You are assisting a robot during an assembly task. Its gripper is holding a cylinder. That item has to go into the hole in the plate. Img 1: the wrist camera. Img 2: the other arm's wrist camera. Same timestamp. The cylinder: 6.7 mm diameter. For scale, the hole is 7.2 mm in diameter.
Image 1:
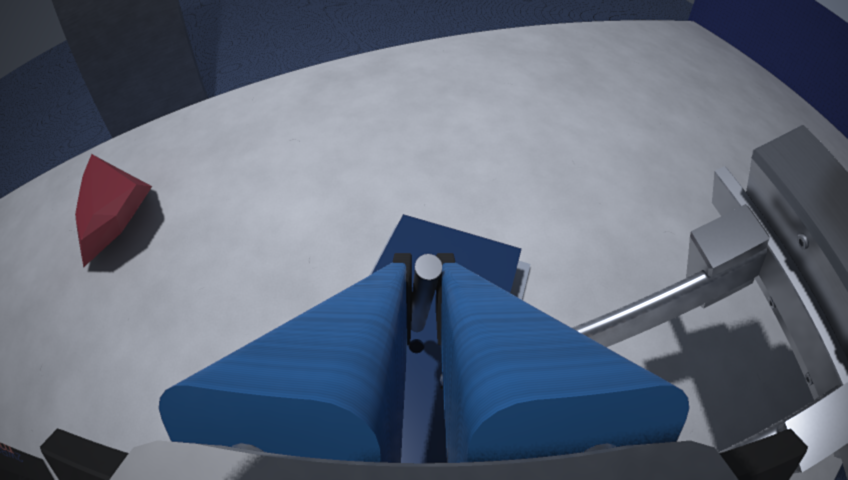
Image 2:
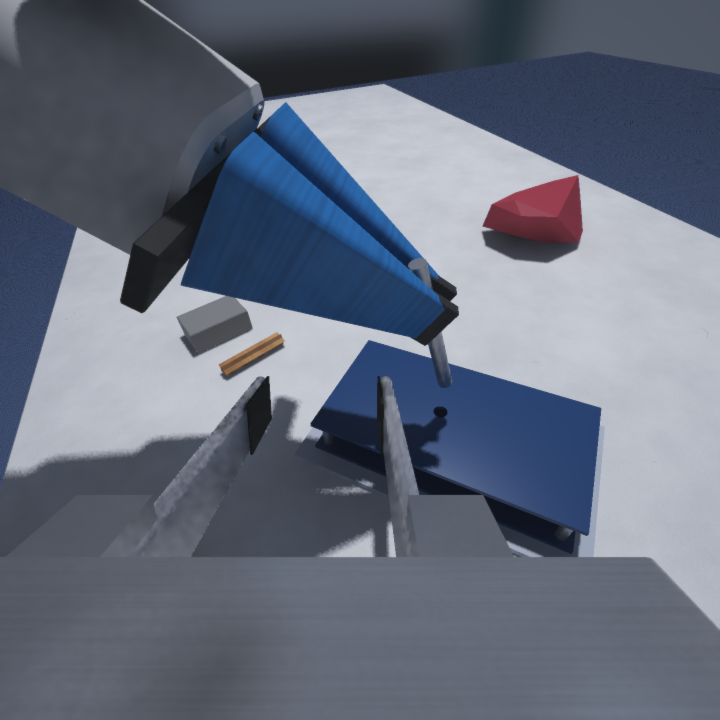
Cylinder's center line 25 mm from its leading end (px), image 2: x=436, y=345
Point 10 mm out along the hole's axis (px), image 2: x=442, y=399
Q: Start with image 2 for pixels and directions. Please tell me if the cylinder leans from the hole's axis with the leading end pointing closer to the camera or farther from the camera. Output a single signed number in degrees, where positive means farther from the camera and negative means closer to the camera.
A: 4
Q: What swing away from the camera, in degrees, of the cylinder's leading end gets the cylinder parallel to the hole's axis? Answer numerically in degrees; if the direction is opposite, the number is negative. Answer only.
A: -4
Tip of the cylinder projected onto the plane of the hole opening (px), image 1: x=416, y=345
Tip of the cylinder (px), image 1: x=416, y=324
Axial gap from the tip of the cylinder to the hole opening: 22.3 mm
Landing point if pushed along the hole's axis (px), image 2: x=440, y=411
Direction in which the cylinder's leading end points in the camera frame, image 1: [-0.06, 0.41, 0.91]
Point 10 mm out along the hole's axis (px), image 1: x=416, y=337
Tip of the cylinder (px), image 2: x=445, y=382
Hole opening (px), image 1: x=416, y=346
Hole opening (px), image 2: x=440, y=411
